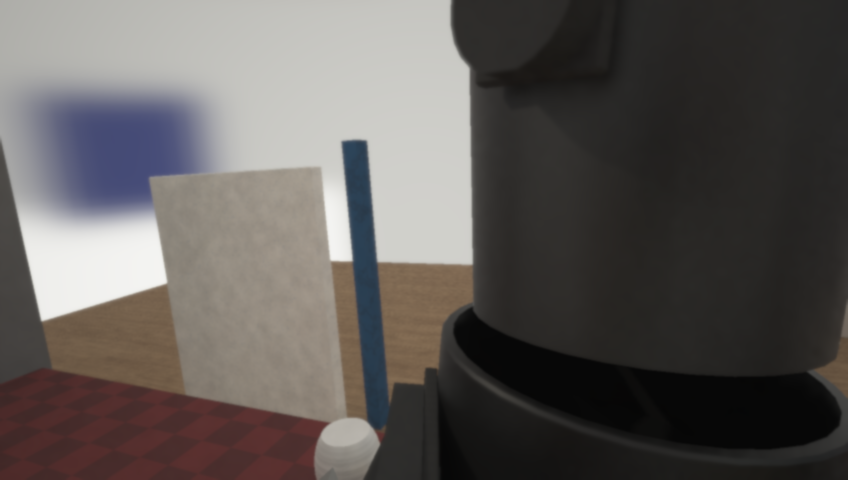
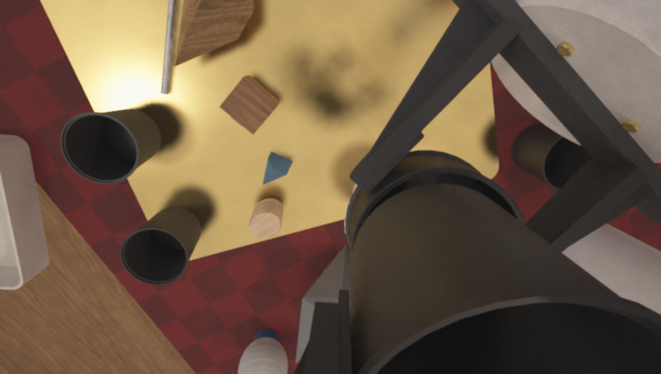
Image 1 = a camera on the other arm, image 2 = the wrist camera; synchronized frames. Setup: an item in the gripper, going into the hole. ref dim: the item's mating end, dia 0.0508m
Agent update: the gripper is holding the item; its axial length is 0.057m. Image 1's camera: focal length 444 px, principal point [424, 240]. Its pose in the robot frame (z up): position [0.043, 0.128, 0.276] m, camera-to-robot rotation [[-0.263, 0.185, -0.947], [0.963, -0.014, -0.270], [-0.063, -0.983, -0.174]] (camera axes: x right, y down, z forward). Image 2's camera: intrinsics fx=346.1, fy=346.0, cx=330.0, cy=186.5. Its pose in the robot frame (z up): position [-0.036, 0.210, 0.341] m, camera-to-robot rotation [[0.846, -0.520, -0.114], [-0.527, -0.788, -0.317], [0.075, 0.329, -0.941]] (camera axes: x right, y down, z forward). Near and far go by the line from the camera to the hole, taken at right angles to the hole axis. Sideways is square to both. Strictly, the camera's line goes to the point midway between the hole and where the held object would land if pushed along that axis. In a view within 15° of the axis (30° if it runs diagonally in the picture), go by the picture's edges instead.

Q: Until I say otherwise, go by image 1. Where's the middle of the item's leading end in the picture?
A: [628, 313]
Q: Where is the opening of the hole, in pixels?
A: [617, 344]
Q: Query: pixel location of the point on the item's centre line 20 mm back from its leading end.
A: [636, 190]
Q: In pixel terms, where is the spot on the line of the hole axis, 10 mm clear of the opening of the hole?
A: [626, 284]
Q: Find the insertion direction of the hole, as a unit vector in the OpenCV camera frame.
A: [-0.07, 0.98, 0.17]
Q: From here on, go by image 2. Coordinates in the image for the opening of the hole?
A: [438, 253]
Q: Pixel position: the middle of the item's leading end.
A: [433, 260]
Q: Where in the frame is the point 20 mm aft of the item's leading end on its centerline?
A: [452, 301]
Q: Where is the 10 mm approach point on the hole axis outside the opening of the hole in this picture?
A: [447, 267]
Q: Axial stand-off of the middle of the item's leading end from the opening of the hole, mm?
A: 4.7 mm
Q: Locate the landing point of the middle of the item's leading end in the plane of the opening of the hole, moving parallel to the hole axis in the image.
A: [429, 253]
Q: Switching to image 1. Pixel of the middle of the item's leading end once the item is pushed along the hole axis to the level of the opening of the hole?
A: [623, 340]
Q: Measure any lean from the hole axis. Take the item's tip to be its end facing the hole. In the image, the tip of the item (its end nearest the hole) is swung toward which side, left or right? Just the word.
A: right
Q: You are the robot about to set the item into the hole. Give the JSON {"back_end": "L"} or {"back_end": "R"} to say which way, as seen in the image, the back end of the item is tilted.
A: {"back_end": "L"}
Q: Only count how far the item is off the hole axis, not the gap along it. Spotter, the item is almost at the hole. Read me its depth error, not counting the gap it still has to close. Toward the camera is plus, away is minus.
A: -2.8 mm
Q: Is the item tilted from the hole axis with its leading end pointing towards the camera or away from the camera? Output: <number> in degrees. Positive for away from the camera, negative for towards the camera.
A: -2
